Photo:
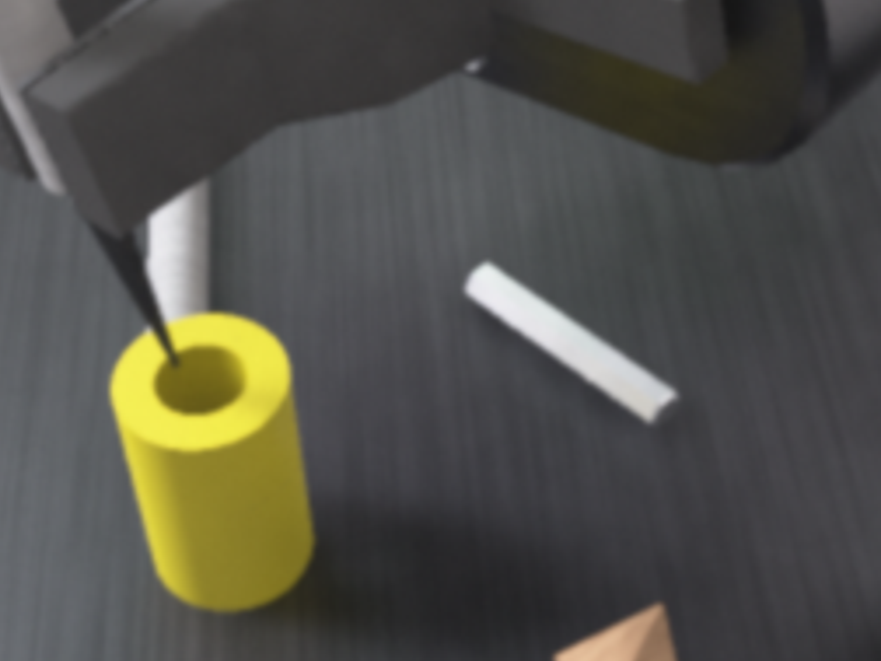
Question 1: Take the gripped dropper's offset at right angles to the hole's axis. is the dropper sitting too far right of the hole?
no
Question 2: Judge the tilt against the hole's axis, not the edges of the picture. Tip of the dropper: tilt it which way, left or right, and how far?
10° to the left
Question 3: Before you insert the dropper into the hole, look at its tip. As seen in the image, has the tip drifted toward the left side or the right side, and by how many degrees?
The right side, 10 degrees
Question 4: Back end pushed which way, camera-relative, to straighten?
Toward the camera.
